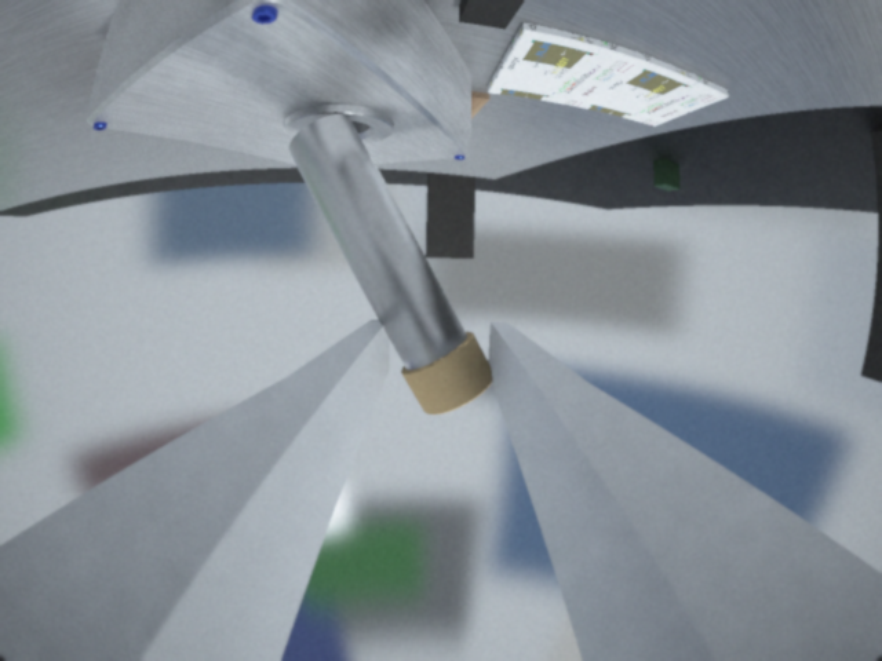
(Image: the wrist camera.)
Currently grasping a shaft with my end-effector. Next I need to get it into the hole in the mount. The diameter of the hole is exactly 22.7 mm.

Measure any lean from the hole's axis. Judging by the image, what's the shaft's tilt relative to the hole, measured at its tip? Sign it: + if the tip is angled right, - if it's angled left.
-27°
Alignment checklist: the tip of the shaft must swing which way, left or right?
right
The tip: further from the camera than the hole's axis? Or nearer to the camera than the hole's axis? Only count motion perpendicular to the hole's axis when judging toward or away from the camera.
nearer
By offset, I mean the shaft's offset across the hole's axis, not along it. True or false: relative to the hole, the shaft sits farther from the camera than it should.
False
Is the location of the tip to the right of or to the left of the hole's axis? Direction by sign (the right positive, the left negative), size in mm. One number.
-6.5
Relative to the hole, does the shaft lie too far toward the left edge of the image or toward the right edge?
It lies too far toward the left edge.
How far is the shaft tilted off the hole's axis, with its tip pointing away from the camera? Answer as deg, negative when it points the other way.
11
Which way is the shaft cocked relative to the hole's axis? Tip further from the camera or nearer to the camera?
further
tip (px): (319, 135)
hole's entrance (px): (338, 131)
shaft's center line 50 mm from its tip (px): (389, 265)
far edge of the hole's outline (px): (337, 140)
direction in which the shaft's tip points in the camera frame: [-0.47, -0.87, -0.17]
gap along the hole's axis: 5.6 mm
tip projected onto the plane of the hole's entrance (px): (321, 119)
